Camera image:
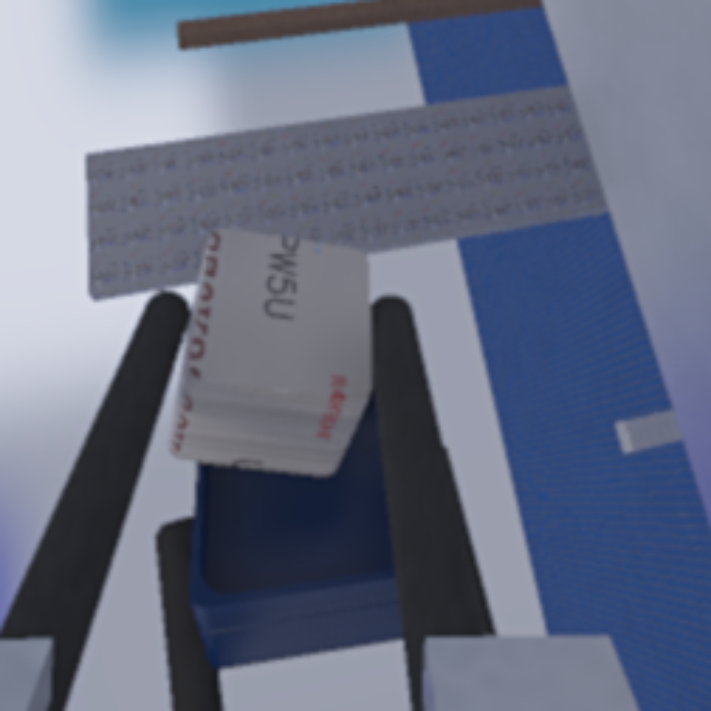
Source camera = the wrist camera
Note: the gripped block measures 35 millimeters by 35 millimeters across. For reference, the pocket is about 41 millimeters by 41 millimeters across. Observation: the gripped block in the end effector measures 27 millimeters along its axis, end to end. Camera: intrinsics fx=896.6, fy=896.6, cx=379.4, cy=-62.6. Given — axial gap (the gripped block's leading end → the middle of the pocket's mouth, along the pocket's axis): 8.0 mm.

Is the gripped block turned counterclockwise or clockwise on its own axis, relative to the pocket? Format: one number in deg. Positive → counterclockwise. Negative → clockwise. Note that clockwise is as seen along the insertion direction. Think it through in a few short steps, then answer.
Across its leading end, its midline runs from (179, 374) to (339, 395)
Matched to the pocket, that would run from (178, 381) to (339, 389)
So it's rolled about 5° clockwise
Answer: -5

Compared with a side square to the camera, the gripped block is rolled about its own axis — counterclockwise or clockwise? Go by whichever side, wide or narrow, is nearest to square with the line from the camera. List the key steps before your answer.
Across its leading end, its midline runs from (179, 374) to (339, 395)
Square to the camera, that would run from (184, 358) to (337, 412)
So it's rolled about 13° counterclockwise
Answer: Counterclockwise

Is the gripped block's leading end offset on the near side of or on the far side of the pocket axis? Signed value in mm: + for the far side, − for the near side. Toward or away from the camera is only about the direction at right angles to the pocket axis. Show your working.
Leading end at (260, 385), pocket at (302, 471)
Gap along the axis ≈ 8.0 mm
Pushed straight in, it lands at (264, 407)
Its miss has a component of 72.1 px to the far side
Scale that way ≈ 4.51 px/mm
Offset = 72.1 / 4.51 = 16.0 mm
Answer: +16.0

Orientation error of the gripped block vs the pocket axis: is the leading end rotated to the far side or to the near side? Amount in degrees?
Far side, 5°

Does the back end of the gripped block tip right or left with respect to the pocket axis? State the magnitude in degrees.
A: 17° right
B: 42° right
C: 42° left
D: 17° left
A

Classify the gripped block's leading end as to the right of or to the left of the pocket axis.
Left

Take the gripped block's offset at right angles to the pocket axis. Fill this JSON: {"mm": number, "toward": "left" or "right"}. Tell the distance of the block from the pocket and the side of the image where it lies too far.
{"mm": 5.8, "toward": "left"}
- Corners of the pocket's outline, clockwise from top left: (207, 393), (388, 368), (416, 565), (197, 599)
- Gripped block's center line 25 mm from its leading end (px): (285, 313)
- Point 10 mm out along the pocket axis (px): (298, 443)
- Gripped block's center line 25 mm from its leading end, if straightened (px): (247, 309)
